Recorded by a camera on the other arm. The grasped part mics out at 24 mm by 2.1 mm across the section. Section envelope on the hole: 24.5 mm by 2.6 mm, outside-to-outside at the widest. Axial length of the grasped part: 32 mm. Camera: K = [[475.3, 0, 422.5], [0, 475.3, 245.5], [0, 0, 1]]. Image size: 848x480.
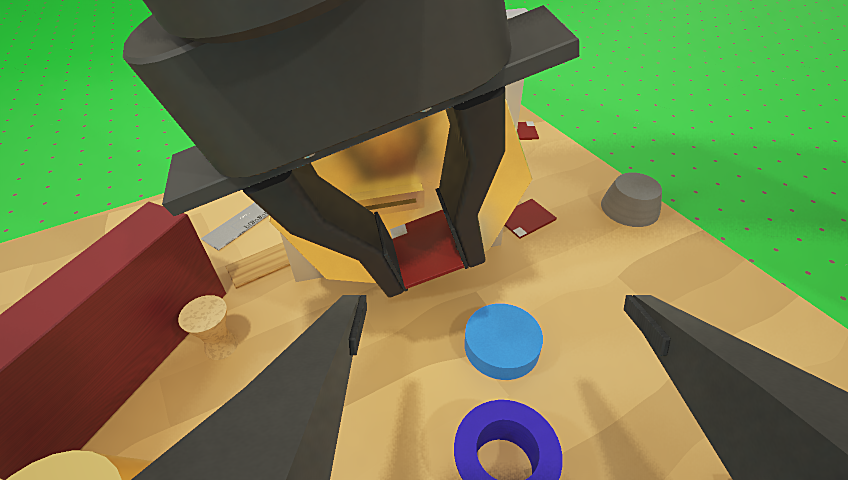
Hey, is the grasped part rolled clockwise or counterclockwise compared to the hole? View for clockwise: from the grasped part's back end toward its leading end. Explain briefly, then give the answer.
Across its leading end, its midline runs from (390, 230) to (443, 210)
Matched to the hole, that would run from (389, 225) to (443, 216)
So it's rolled about 16° counterclockwise
So: counterclockwise

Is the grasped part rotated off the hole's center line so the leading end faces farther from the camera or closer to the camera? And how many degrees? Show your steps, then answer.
If it were straight, the grasped part would be seen about 43° from end-on
It's seen about 45° from end-on
Its back end leans 45 - 43 = 2° farther from the camera, so its leading end points closer to the camera
So: closer, 2°

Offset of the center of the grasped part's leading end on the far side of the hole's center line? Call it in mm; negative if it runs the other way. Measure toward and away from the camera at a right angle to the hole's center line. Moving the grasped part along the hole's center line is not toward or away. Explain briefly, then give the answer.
Leading end at (416, 220), hole at (388, 204)
Gap along the axis ≈ 10.9 mm
Pushed straight in, it lands at (411, 204)
Its miss has a component of 6.3 px farther from the camera
Scale that way ≈ 1.73 px/mm
Offset = 6.3 / 1.73 = 3.6 mm
So: 3.6

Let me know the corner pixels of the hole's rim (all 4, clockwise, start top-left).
(360, 207), (416, 198), (416, 202), (361, 211)

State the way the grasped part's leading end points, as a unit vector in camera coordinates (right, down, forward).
[-0.22, -0.71, 0.67]

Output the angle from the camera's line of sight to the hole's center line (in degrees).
40°
